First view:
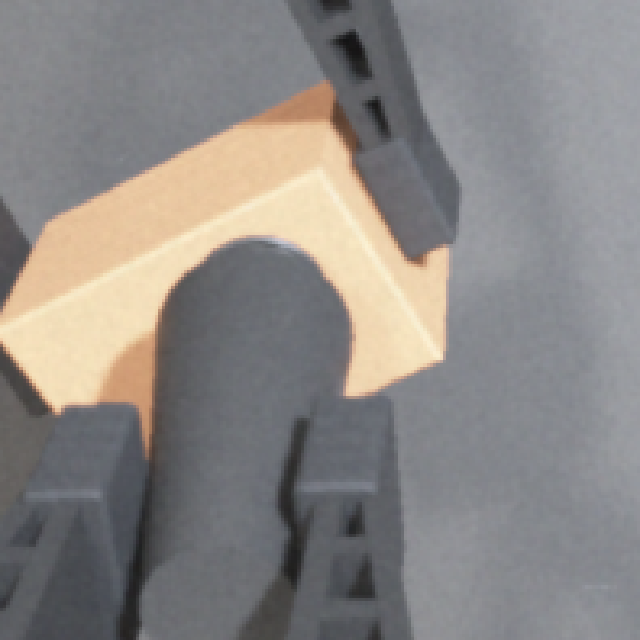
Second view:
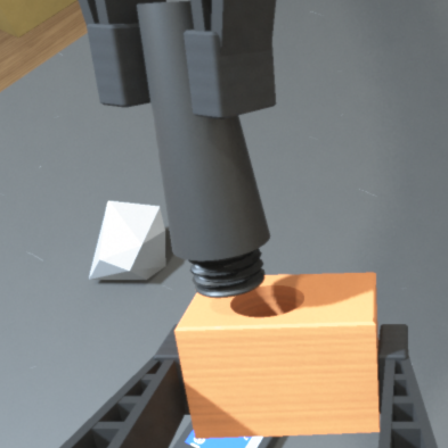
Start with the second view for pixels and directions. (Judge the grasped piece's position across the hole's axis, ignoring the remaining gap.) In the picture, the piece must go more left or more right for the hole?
More right
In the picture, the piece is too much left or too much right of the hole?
Too much left
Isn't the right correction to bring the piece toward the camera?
No
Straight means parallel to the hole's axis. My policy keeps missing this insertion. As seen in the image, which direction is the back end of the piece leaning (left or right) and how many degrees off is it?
Left, 3.2 degrees
